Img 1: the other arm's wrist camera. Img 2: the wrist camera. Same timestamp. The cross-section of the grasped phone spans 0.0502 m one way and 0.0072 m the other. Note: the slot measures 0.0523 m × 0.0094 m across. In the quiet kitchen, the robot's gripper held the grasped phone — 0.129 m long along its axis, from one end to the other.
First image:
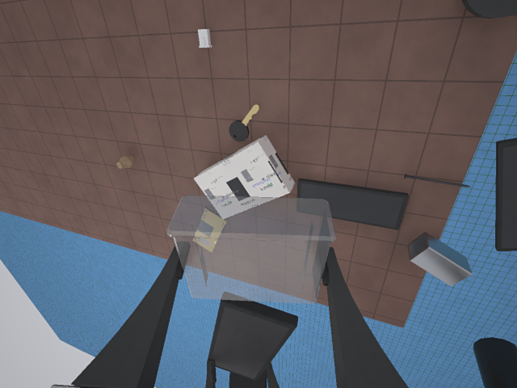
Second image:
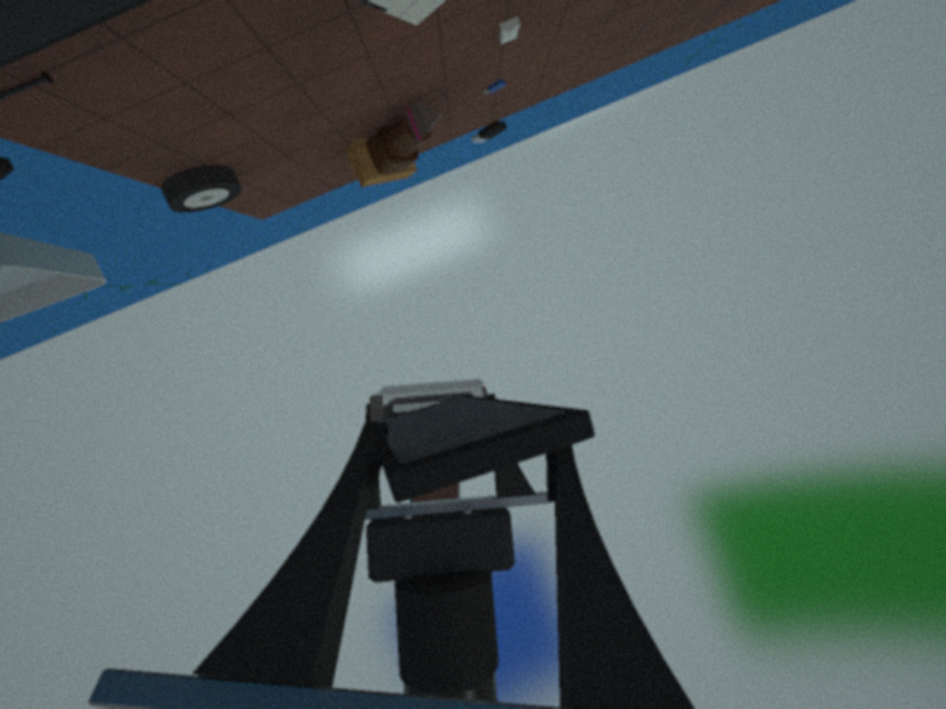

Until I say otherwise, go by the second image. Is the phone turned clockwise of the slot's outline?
No.
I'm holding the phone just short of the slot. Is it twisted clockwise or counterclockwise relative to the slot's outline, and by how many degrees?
Counterclockwise, 10 degrees.
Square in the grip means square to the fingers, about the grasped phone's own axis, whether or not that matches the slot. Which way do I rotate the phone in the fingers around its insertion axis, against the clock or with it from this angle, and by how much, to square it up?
With the clock, 18°
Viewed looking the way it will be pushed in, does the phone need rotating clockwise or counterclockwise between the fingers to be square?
clockwise
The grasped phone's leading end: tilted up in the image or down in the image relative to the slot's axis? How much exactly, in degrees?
Down, 3°
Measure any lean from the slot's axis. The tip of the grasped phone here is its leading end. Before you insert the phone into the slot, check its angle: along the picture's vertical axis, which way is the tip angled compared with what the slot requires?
Down
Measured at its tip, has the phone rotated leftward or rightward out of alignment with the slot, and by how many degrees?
Leftward, 12°
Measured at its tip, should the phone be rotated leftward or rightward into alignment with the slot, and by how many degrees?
Rightward, 12°
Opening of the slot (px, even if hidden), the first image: (254,282)
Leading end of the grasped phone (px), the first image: (259,308)
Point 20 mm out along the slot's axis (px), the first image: (255,301)
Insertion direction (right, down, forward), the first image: [-0.01, -0.78, -0.63]
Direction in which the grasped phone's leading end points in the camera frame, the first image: [0.20, -0.73, -0.66]
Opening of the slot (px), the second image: (429,410)
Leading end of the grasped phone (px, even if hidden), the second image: (420,415)
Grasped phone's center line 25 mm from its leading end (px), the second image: (428,419)
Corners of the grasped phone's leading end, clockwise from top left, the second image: (369,424), (465,396), (468,407), (372,435)
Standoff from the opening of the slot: 31.4 mm
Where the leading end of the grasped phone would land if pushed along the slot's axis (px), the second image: (424,407)
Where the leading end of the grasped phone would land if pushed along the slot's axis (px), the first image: (259,279)
